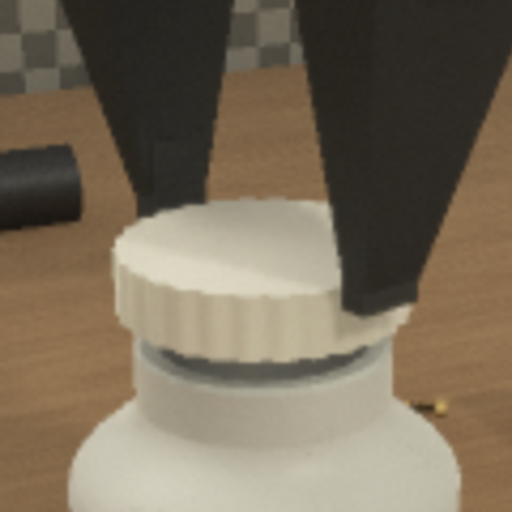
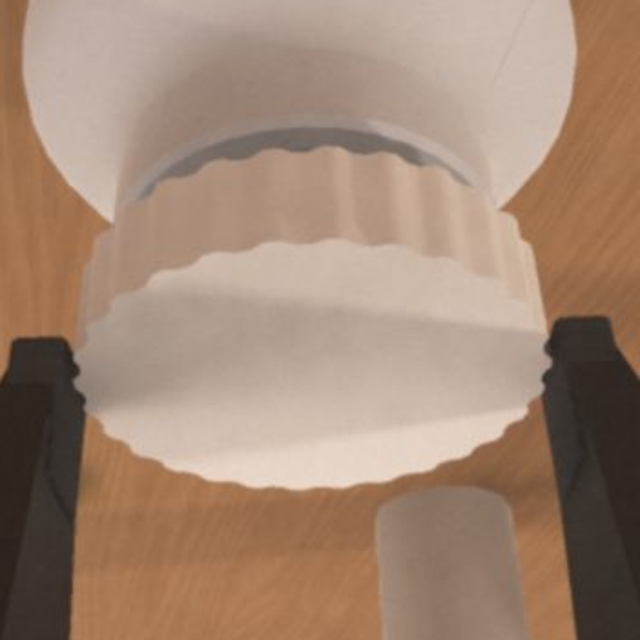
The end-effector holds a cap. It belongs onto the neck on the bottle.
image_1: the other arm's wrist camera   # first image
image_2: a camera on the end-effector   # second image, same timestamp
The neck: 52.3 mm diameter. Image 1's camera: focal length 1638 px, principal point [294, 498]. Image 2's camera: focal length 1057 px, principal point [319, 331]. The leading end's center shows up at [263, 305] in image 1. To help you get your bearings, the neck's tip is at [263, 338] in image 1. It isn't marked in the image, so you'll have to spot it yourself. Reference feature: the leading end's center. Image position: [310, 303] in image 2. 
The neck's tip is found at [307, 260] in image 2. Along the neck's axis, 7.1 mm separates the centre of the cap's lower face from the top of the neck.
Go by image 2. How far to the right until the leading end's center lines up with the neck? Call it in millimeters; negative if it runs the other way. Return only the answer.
-0.1
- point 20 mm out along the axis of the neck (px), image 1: [262, 243]
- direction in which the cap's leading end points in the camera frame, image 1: [0.00, 0.89, 0.47]
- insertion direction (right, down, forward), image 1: [0.00, 0.89, 0.47]
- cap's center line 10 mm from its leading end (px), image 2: [312, 367]
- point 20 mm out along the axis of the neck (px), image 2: [312, 387]
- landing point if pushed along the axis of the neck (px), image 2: [308, 260]
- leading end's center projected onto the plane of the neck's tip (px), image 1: [263, 338]
